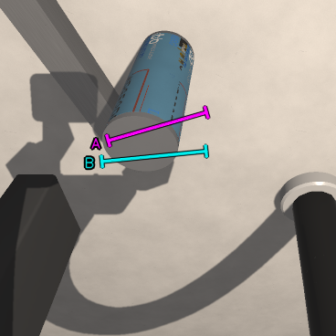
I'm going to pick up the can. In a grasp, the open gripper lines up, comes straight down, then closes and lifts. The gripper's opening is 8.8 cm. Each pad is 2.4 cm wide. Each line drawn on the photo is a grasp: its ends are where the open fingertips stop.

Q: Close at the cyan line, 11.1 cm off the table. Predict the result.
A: A finger catches its edge, and pushes it aside.
